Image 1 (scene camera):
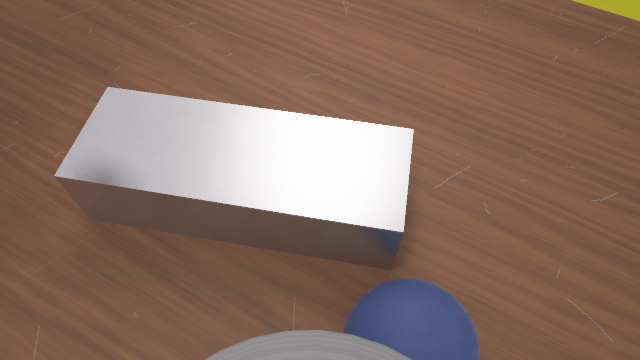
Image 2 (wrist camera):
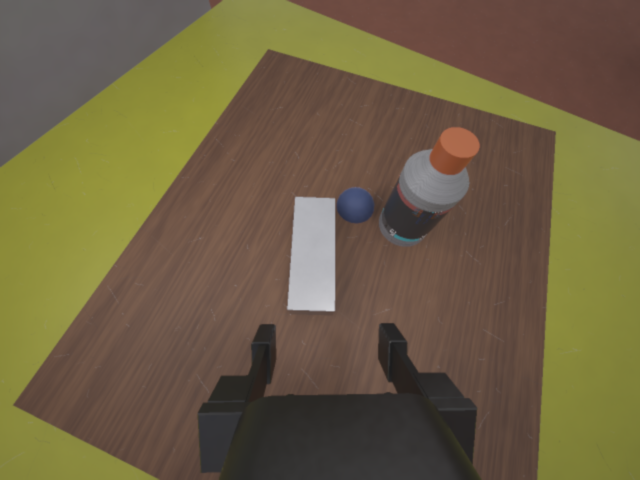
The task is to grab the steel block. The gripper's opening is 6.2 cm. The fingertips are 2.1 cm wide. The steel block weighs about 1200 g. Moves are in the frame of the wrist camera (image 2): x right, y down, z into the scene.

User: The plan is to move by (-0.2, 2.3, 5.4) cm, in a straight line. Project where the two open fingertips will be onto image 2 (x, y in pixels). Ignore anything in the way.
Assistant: (284, 345) and (361, 345)

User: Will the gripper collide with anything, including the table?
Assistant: No.

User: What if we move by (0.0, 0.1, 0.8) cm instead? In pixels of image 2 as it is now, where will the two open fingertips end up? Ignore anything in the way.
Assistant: (278, 339) and (375, 338)

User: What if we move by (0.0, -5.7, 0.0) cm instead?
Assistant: (276, 247) and (378, 247)

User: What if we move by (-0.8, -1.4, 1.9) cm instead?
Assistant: (268, 310) and (360, 310)

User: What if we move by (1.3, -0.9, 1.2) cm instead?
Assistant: (299, 320) and (394, 320)
